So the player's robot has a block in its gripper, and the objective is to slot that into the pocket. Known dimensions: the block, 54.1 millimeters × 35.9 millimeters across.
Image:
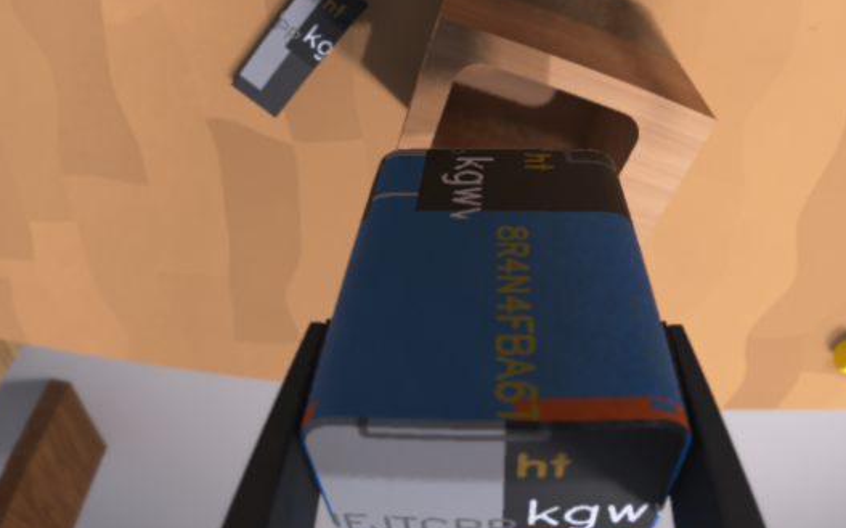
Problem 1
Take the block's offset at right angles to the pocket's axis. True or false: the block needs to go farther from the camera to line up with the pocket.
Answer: True

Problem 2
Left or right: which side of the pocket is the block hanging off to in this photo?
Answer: left

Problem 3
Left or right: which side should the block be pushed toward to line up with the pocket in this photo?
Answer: right

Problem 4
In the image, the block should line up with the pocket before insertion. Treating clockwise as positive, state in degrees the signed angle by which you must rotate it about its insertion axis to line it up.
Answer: +20°

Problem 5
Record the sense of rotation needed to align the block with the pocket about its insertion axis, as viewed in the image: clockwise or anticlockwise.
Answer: clockwise
